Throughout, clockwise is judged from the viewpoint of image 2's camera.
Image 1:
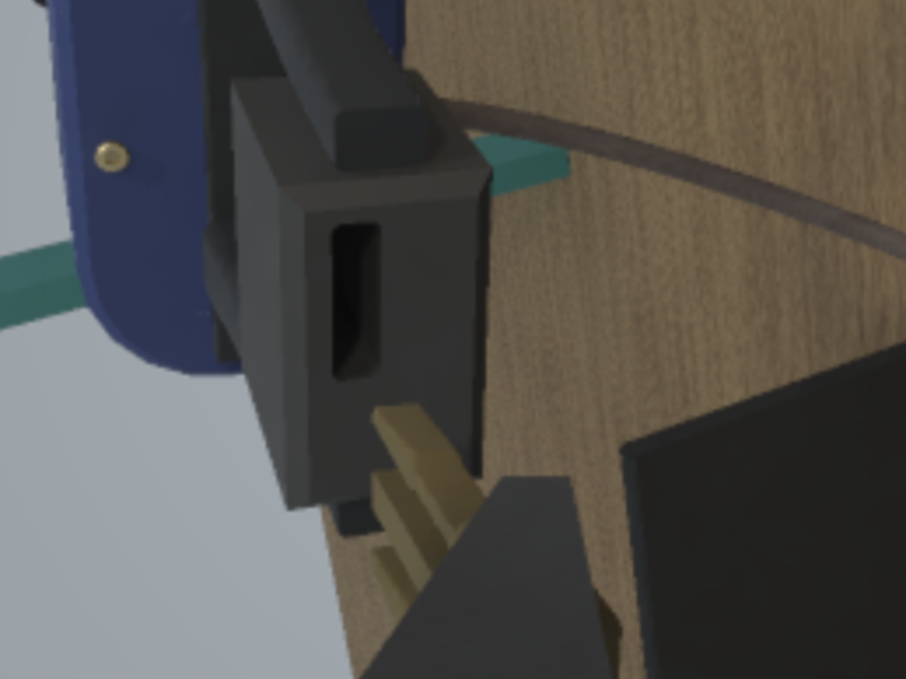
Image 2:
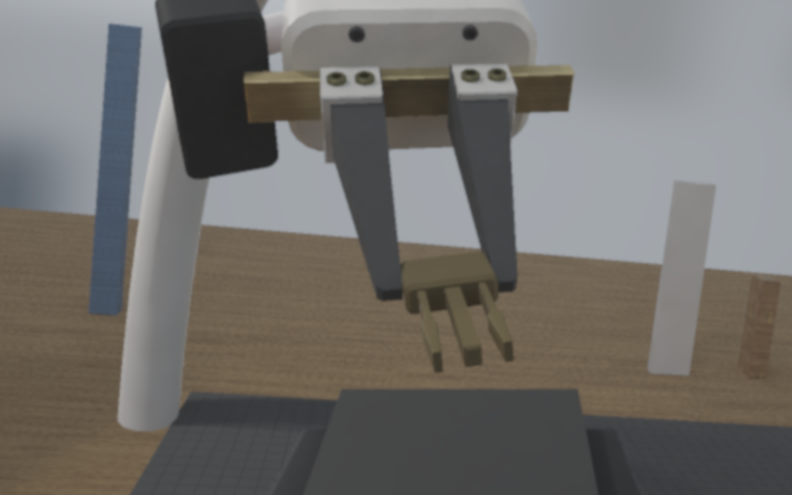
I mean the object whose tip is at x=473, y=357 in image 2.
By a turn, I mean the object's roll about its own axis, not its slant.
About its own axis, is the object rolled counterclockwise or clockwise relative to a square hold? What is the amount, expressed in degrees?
counterclockwise, 4°
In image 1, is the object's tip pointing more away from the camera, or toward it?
away
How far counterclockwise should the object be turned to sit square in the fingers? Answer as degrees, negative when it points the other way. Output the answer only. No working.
-4
